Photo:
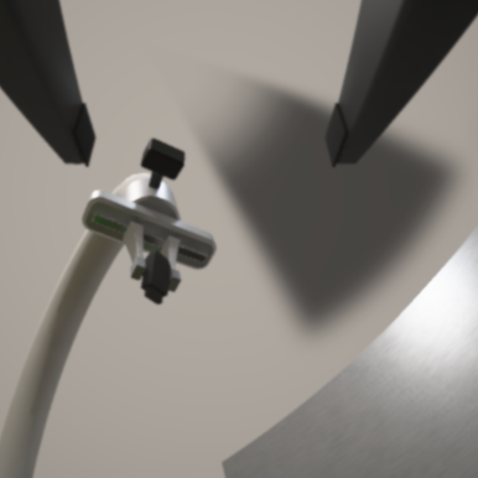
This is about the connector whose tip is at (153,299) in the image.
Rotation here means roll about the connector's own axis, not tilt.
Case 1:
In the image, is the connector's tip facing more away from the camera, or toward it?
toward

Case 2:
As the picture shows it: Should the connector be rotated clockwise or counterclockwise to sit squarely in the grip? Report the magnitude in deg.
counterclockwise, 26°
